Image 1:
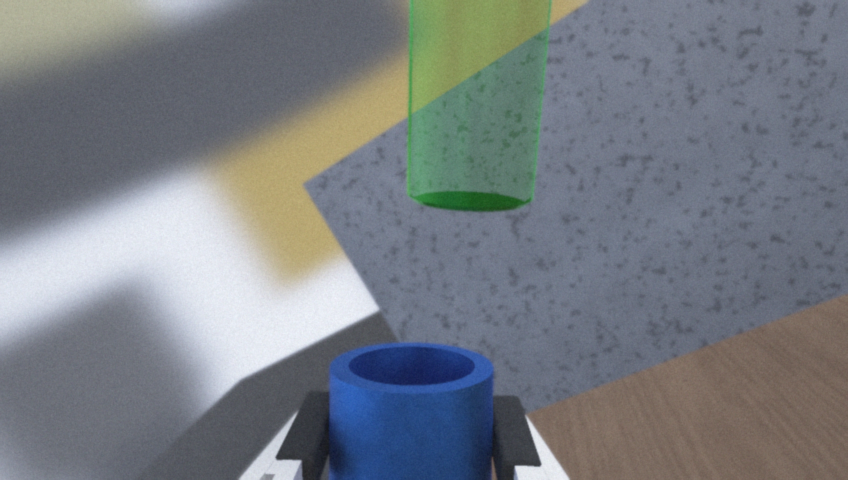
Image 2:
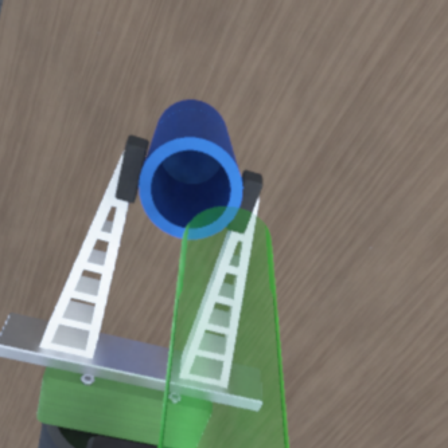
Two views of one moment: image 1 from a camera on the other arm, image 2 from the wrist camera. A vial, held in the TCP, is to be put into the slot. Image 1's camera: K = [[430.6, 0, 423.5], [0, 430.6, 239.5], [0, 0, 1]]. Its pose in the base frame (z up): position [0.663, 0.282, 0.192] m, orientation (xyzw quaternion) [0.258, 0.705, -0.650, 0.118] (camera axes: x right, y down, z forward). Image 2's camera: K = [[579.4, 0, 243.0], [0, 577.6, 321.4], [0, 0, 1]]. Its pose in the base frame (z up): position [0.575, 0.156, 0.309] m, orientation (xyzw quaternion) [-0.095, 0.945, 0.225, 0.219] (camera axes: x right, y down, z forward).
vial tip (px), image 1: (469,200)
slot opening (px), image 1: (412,363)
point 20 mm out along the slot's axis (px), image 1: (413,258)
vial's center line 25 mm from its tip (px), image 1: (476,52)
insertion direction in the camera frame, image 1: [-0.01, 1.00, 0.02]
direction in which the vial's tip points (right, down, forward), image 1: [-0.02, 0.96, 0.27]
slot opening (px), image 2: (191,190)
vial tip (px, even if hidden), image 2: (226,242)
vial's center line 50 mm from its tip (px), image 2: (224,392)
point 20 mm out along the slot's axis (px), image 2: (190,211)
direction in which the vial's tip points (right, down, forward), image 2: [-0.01, -0.67, 0.74]
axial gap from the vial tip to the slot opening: 30.9 mm
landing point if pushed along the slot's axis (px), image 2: (221,207)
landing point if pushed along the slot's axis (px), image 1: (466,367)
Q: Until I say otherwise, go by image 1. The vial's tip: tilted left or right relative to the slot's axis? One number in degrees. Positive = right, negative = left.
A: -1
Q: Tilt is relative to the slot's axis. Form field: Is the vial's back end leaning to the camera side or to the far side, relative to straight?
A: The back end leans 15° to the camera side.
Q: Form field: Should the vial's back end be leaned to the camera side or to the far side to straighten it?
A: The back end should be leaned 15° to the far side.
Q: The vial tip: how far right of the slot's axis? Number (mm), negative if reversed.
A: 10.2
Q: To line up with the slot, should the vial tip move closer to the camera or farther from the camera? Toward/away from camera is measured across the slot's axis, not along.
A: farther
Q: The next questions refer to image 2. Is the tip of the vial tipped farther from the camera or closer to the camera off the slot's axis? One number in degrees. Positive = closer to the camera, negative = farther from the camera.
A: 14
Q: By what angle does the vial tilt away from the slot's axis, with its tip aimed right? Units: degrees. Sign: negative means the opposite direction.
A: 4
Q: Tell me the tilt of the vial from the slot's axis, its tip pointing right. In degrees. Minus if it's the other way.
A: 4
